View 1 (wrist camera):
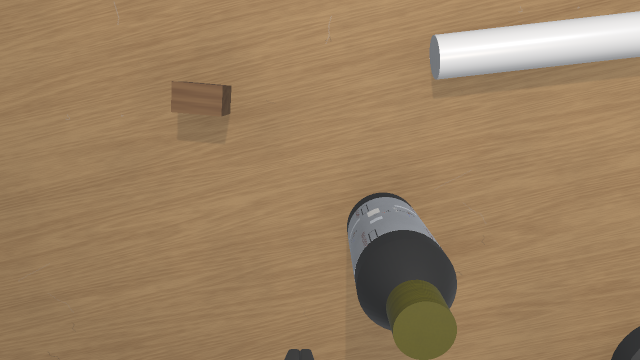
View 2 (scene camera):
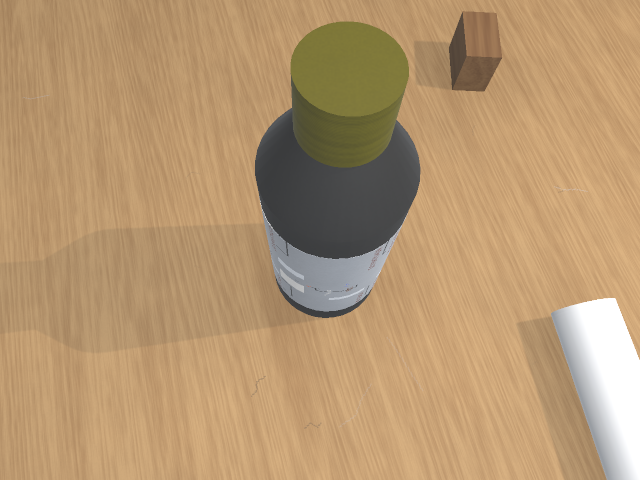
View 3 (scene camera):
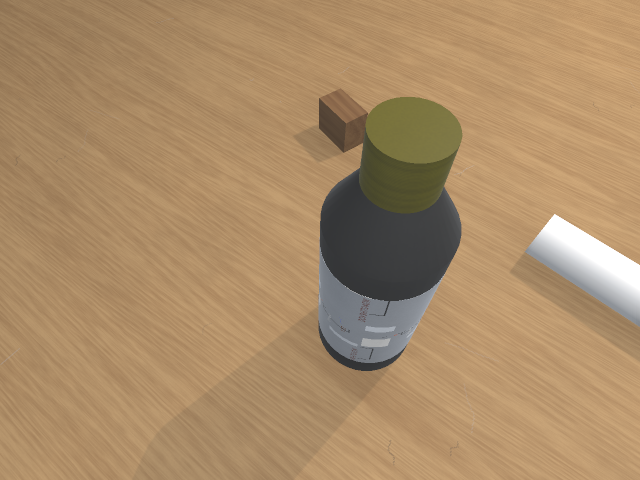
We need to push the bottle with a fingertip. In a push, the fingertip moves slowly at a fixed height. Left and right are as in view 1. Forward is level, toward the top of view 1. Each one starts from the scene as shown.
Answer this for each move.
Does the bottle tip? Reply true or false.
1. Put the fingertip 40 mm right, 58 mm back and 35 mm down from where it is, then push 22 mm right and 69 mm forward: true
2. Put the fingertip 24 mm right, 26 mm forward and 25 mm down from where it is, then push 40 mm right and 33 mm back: true
